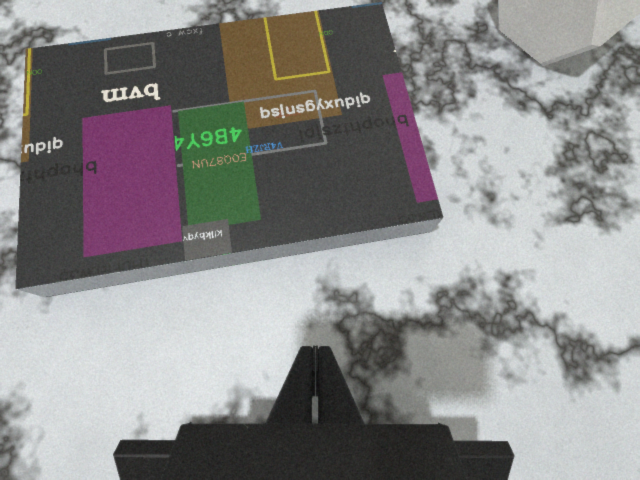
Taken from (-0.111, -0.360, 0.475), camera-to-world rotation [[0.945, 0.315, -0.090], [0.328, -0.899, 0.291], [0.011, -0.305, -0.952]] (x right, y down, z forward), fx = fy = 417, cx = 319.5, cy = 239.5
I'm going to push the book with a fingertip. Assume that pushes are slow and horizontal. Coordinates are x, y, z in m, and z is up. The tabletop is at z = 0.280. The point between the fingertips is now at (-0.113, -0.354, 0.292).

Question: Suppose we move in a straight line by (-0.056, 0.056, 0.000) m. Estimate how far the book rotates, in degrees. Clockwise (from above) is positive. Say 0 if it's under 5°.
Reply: 0

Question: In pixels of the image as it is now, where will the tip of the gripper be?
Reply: (243, 201)
